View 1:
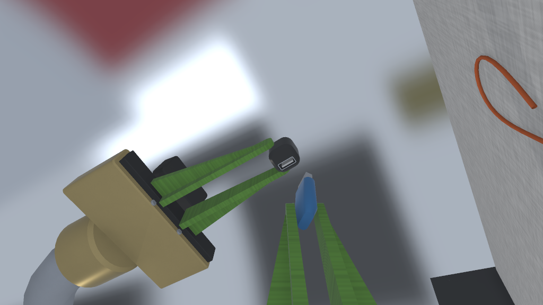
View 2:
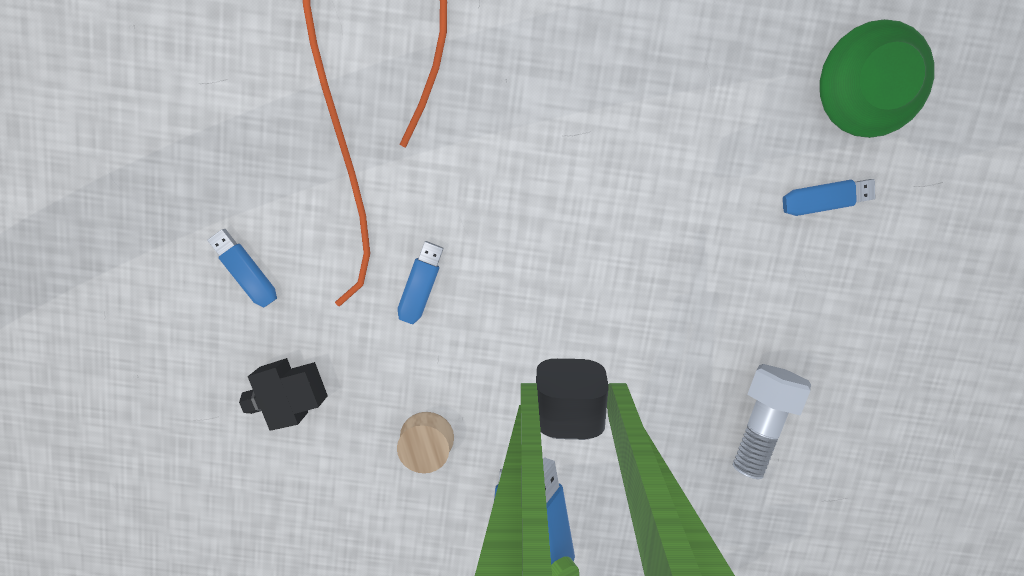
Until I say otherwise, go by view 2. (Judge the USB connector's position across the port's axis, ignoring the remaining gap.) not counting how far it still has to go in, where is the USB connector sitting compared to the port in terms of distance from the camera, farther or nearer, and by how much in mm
farther, 9.3 mm
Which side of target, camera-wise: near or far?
Far.
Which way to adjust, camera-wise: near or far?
Near.
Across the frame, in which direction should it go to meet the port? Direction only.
right
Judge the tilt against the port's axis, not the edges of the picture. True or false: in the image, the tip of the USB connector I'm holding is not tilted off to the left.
False
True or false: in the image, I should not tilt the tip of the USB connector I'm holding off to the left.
True
